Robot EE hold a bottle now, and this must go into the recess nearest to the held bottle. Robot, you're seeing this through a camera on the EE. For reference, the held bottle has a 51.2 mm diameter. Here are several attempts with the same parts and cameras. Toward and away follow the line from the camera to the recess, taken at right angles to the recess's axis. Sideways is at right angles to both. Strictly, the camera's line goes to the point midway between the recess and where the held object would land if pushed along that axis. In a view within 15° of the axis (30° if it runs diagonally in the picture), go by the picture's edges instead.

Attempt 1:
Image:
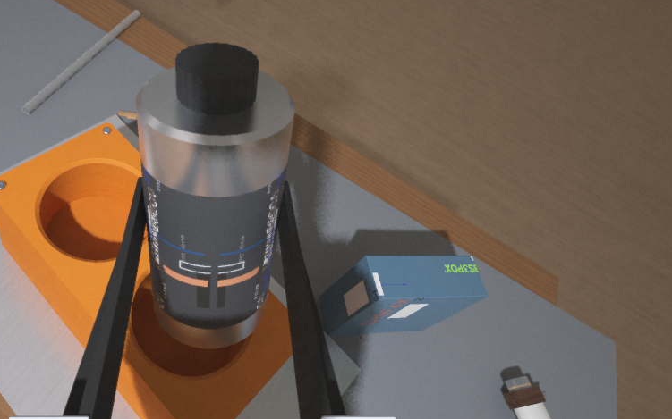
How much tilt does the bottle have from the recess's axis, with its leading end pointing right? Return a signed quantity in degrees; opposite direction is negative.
18

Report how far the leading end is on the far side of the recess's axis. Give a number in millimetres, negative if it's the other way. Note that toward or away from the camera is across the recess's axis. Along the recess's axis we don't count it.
5.7

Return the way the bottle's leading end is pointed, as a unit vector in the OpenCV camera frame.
[-0.06, 0.78, 0.62]

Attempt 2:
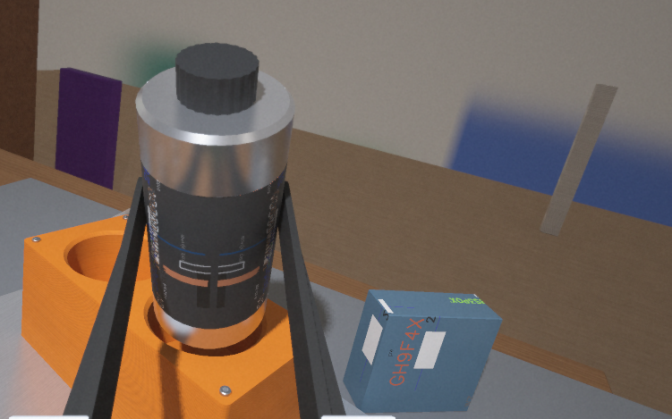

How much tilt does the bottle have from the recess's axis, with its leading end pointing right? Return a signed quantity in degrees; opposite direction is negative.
5

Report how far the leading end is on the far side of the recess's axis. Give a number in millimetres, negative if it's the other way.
-9.0

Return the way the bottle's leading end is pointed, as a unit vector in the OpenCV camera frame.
[-0.06, 0.78, 0.62]

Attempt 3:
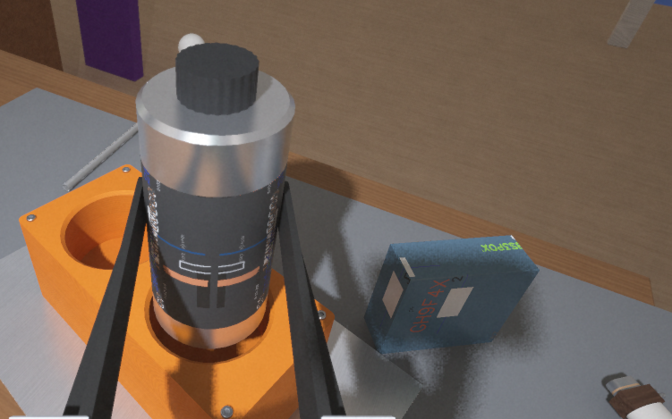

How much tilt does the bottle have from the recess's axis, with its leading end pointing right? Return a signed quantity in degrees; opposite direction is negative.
0

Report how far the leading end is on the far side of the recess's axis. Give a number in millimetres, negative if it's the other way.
0.0

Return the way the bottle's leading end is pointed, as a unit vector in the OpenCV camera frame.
[-0.06, 0.78, 0.62]

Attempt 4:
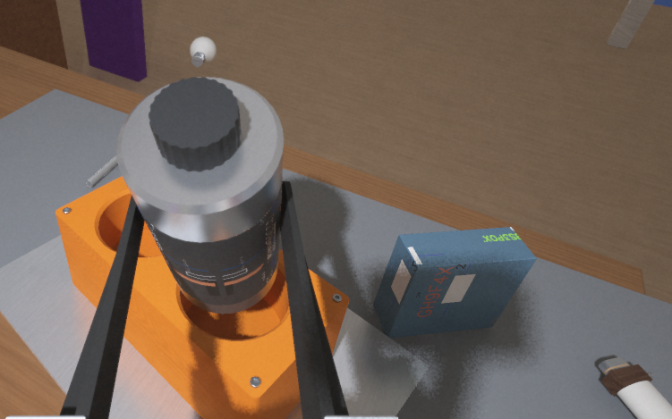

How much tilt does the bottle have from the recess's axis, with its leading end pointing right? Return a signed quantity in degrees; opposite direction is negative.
5

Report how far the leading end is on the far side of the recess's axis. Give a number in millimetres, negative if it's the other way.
3.7

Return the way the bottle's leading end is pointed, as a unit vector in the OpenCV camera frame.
[0.05, 0.52, 0.85]

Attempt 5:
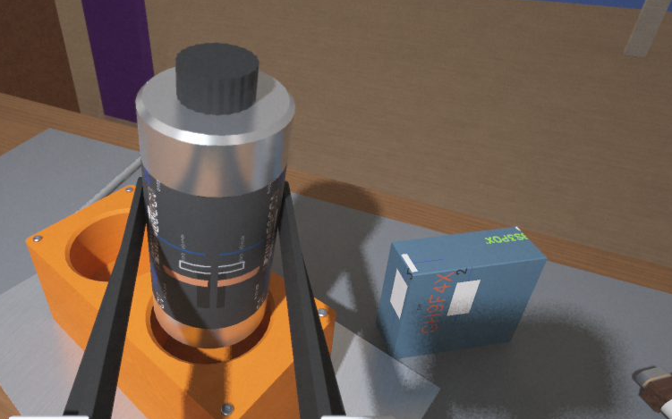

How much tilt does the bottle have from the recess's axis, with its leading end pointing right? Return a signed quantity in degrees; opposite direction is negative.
-4

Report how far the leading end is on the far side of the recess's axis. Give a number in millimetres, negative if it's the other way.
0.2

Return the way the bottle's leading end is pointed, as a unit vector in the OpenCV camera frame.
[-0.06, 0.78, 0.62]

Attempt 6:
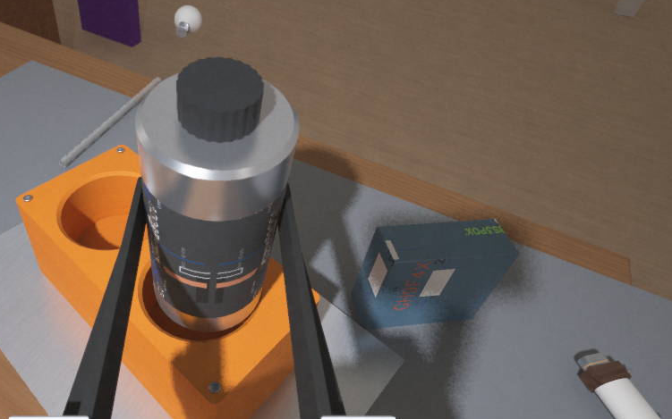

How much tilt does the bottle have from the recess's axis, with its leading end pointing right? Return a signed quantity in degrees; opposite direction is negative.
-1

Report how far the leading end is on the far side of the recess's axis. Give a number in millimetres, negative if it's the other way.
-0.6

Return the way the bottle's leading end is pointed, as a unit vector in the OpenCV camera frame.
[-0.08, 0.66, 0.75]

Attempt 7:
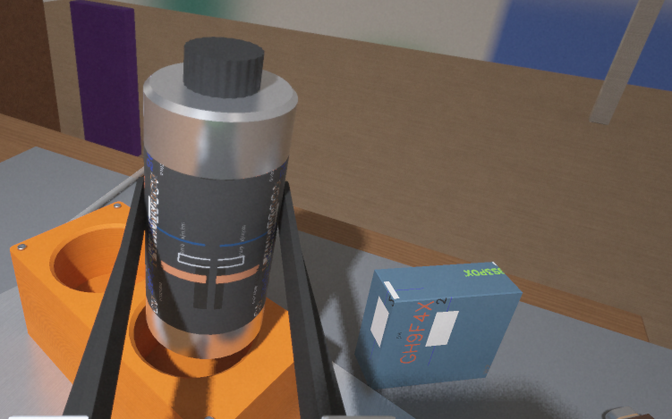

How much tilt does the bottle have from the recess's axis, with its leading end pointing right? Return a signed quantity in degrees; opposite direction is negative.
-2

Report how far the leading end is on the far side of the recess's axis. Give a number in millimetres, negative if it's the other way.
-5.2

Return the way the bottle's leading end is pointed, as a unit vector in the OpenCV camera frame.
[-0.09, 0.86, 0.51]

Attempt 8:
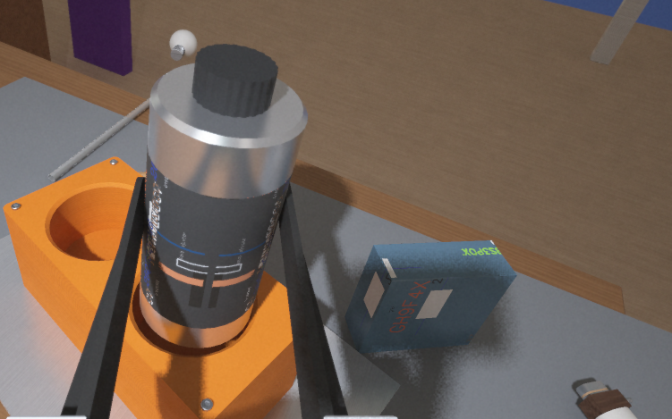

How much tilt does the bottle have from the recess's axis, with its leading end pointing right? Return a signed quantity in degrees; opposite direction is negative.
-3

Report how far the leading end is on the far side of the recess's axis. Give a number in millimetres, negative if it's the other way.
-2.2

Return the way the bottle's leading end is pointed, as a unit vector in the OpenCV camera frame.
[-0.16, 0.77, 0.61]
